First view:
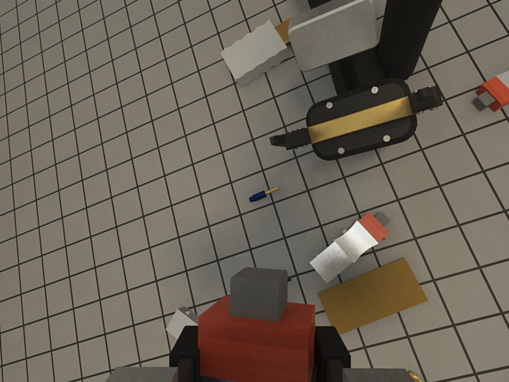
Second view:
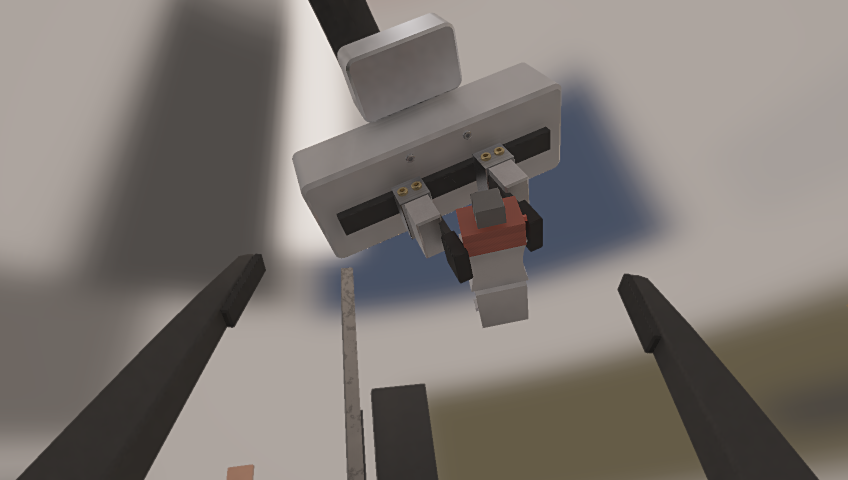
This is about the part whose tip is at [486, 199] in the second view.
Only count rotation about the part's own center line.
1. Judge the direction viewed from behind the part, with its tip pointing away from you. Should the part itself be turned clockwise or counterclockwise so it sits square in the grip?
Clockwise

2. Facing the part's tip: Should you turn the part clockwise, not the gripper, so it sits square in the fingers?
No

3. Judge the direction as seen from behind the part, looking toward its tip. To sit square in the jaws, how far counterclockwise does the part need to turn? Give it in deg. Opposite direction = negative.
-15

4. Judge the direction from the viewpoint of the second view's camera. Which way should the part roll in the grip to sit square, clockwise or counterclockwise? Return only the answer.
Counterclockwise
